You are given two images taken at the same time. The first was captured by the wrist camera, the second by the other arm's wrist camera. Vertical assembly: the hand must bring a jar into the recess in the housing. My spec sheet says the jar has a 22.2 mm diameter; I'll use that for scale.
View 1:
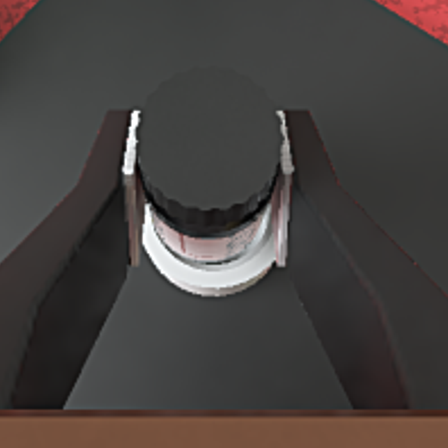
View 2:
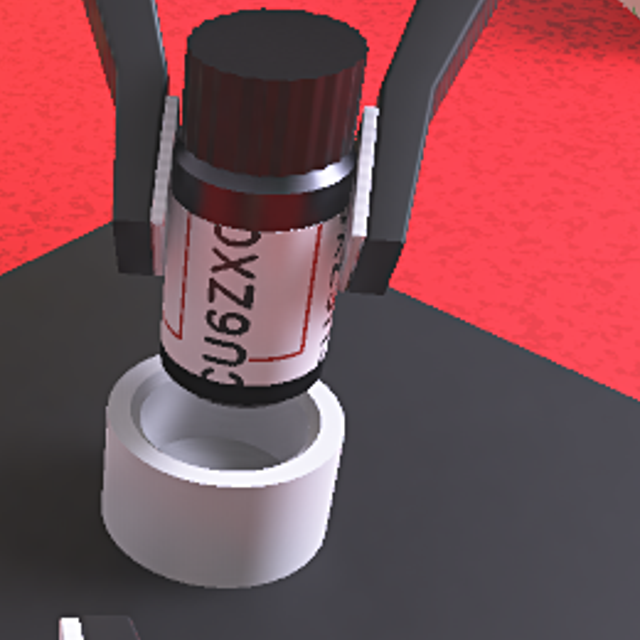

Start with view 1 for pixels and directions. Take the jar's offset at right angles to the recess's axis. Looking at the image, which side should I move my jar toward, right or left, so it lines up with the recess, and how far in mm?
Right, 1.3 mm
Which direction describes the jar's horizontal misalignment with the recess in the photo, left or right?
Left
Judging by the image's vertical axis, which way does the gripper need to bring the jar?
Up
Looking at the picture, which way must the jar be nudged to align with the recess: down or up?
Up
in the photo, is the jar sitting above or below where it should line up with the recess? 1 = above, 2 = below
2
